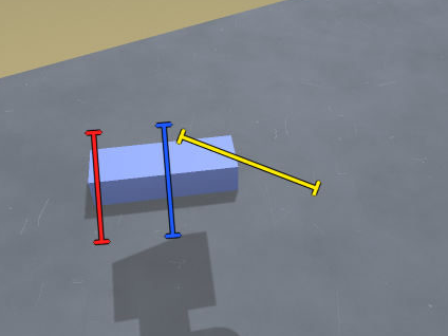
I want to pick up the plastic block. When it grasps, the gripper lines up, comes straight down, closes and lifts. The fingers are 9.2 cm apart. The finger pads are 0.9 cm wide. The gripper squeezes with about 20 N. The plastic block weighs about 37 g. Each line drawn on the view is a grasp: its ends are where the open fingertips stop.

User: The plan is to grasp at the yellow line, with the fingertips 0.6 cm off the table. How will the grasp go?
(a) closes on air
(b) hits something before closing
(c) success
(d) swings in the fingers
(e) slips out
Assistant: e
